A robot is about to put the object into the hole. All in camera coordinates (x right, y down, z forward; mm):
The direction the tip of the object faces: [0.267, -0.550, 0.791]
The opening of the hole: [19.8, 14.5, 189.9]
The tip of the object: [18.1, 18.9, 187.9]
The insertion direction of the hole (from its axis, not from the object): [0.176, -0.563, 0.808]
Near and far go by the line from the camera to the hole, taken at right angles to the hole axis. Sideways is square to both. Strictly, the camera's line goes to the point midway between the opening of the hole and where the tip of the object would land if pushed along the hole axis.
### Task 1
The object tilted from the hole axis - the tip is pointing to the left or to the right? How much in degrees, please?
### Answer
Right, 5°

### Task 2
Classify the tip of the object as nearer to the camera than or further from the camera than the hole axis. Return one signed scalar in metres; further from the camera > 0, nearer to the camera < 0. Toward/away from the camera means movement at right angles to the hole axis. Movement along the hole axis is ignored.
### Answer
0.0025

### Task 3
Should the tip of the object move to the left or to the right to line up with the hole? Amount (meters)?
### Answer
Right, 0.0008 m
